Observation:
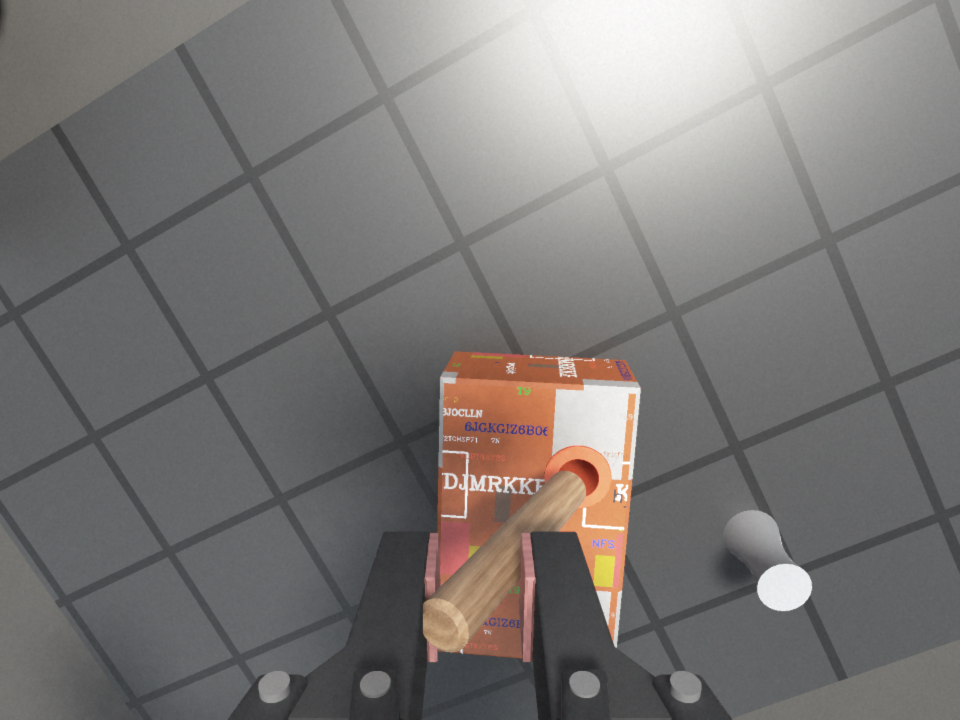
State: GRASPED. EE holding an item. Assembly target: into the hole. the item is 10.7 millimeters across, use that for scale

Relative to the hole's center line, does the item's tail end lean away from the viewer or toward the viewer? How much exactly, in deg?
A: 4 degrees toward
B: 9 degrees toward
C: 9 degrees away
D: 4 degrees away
A

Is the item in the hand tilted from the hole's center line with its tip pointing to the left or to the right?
right

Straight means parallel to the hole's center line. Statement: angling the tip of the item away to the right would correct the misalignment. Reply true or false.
false

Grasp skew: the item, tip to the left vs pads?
no

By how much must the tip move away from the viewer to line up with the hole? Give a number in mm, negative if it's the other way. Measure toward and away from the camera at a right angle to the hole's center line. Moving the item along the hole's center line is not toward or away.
+2.3

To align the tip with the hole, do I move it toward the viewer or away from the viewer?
away

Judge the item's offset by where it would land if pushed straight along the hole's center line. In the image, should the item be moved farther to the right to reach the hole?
Yes

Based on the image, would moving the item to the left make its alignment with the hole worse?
Yes

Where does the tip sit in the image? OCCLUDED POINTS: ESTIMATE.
(568, 487)

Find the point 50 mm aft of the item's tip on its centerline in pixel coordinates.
(489, 575)

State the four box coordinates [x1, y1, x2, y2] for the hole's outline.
[557, 459, 599, 497]

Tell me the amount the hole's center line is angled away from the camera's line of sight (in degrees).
24 degrees

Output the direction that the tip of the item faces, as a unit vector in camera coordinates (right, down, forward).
[0.45, -0.20, 0.87]

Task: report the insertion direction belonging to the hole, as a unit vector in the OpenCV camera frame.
[0.09, -0.23, 0.97]

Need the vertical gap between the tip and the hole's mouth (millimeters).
10.7 mm

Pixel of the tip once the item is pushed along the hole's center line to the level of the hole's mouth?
(567, 472)

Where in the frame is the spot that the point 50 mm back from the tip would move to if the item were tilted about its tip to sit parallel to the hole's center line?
(579, 591)

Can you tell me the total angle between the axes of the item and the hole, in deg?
22 degrees
